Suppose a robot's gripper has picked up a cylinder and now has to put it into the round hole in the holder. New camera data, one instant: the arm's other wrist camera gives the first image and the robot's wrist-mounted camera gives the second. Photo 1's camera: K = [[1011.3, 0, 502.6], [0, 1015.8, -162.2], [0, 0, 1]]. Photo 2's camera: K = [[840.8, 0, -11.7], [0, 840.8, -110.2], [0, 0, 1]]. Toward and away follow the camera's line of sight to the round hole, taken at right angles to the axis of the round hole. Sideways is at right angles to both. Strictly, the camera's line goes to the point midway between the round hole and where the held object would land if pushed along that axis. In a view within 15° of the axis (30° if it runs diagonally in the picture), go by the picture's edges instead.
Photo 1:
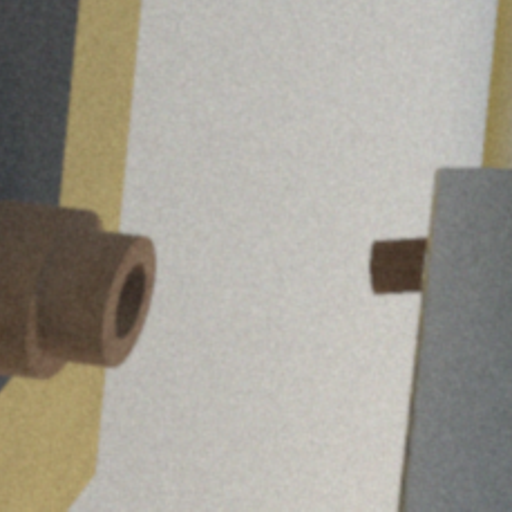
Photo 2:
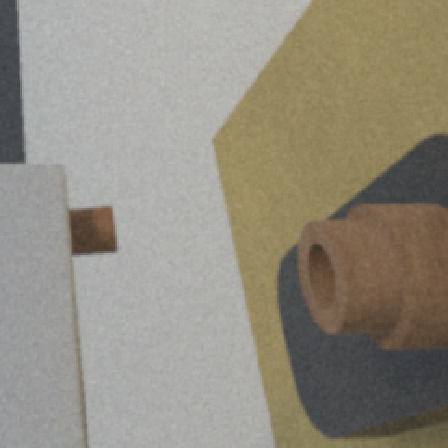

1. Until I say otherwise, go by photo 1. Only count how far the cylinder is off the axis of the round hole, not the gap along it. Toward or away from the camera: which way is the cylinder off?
Away from the camera
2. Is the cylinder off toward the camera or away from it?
away
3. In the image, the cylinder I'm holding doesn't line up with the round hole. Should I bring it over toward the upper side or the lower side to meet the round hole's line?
lower
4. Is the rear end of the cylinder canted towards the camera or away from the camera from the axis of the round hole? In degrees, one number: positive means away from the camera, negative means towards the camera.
-5
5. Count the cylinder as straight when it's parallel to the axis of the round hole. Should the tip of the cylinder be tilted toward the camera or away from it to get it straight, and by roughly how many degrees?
Toward the camera, 5°
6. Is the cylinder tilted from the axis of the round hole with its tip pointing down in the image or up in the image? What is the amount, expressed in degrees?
10° down
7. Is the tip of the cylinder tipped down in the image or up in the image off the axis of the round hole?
down
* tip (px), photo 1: x=375, y=267
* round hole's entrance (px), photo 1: x=130, y=300
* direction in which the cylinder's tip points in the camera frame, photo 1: [-0.99, 0.10, 0.08]
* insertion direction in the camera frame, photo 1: [-0.99, -0.09, 0.07]
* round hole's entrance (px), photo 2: x=321, y=275
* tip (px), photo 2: x=114, y=228
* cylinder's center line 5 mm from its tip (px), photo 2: x=79, y=231
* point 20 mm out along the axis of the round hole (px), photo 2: x=174, y=278
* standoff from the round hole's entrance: 26 mm
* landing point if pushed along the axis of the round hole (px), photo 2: x=295, y=226
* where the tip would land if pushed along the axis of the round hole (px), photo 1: x=161, y=240
